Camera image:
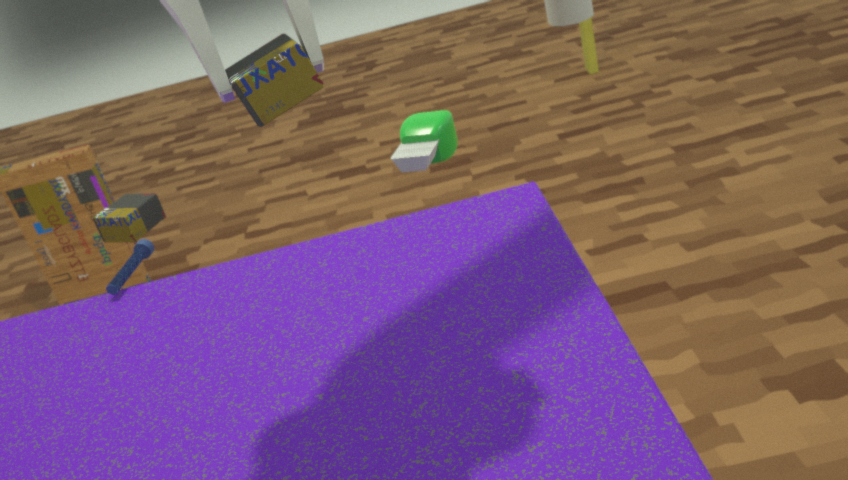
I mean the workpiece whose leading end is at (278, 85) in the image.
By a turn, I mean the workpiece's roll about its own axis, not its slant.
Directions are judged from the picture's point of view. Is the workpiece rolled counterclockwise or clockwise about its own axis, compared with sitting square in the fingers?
counterclockwise
